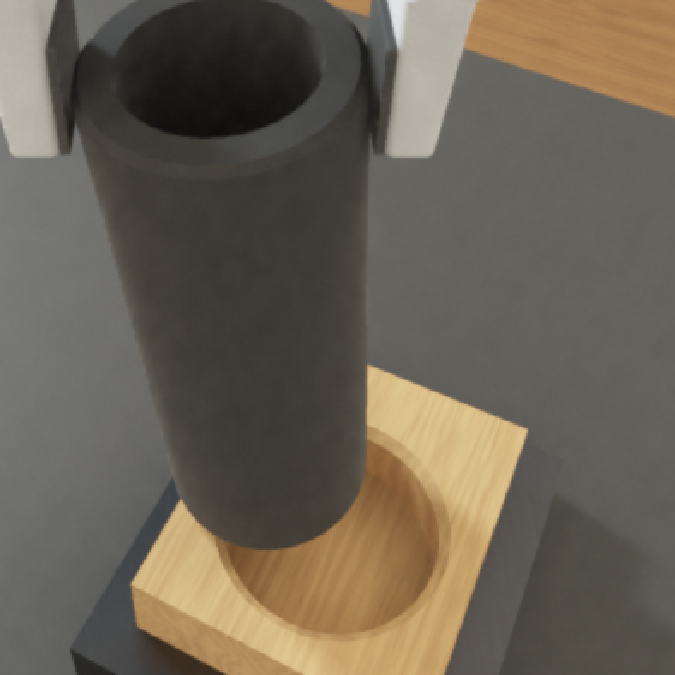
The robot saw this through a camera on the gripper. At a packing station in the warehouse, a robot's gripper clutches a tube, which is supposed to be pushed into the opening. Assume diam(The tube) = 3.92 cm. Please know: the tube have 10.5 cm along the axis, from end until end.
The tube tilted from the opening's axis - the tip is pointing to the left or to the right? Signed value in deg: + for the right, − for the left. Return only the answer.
5

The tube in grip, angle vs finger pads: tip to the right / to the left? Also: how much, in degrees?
right, 5°

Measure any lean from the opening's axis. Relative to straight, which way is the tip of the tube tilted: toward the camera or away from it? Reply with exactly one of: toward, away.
away

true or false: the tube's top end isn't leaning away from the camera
true

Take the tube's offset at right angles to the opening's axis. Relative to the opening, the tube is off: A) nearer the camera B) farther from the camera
B

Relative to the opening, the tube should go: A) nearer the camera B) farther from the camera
A

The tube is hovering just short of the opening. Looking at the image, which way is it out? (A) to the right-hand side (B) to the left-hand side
B

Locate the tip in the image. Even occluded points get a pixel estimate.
[268, 454]

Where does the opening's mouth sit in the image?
[331, 520]

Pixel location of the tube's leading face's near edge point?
[257, 549]

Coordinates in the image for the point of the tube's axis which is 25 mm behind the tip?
[260, 389]

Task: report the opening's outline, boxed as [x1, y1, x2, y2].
[224, 425, 439, 629]

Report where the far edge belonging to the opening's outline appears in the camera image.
[337, 426]

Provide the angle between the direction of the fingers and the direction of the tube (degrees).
7°

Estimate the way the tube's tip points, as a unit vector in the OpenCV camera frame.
[0.09, 0.69, 0.72]

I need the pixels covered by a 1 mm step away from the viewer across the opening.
4.8

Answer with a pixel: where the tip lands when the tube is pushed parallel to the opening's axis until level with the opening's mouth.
[267, 466]
